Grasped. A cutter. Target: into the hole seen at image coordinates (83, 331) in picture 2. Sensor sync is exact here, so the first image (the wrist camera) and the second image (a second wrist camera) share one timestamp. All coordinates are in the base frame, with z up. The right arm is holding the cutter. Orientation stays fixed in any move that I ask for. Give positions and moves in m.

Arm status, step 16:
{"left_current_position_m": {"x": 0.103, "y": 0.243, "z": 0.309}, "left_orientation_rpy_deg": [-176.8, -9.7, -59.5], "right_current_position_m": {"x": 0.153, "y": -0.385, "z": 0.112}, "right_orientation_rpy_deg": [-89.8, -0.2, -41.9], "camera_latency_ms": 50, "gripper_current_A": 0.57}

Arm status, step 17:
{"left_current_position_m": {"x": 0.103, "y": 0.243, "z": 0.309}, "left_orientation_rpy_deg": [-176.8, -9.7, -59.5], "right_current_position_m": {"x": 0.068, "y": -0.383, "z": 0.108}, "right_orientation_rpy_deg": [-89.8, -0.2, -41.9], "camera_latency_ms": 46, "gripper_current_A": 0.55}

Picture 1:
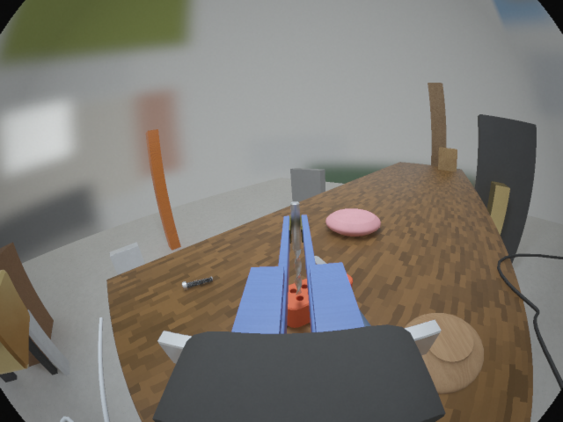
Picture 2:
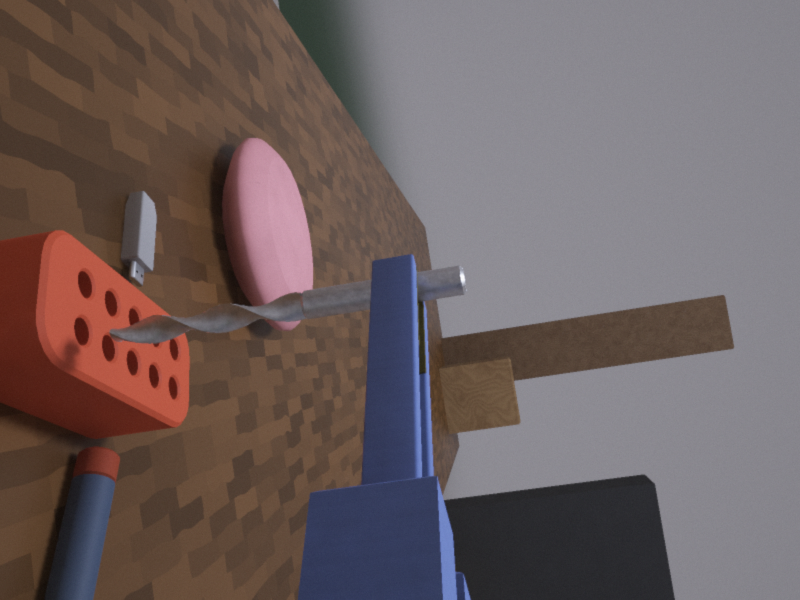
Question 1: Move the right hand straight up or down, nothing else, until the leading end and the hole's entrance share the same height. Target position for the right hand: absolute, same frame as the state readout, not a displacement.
{"x": 0.068, "y": -0.383, "z": 0.097}

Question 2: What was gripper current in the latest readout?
0.55 A

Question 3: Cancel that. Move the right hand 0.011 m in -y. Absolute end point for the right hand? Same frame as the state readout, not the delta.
{"x": 0.068, "y": -0.394, "z": 0.108}
